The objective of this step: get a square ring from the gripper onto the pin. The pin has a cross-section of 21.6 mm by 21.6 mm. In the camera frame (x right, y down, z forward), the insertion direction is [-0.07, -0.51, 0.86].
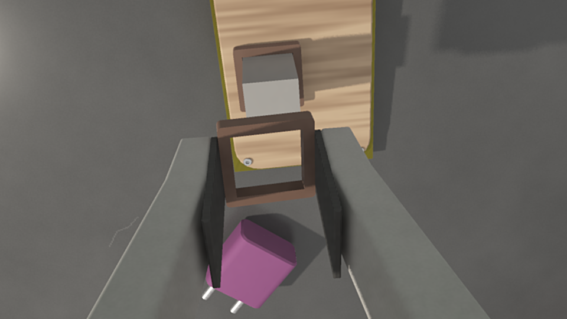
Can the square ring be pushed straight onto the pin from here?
No. Swing the square ring's tail end 4.9° to the left, pivoting on its leading end. Move the square ring 4 mm to the right and 3 mm away from the viewer. Then push it straight on.
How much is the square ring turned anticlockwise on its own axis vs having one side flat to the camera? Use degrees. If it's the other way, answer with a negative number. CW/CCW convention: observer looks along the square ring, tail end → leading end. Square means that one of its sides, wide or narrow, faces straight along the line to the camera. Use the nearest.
-8.0
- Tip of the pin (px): [272, 106]
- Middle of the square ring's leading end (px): [266, 155]
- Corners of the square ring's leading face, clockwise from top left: [215, 120], [311, 109], [312, 187], [225, 198]
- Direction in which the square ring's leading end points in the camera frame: [-0.16, -0.53, 0.84]
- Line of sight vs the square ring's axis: 32.1°
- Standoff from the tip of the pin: 43 mm
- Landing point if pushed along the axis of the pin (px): [262, 101]
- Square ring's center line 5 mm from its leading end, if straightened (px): [267, 163]
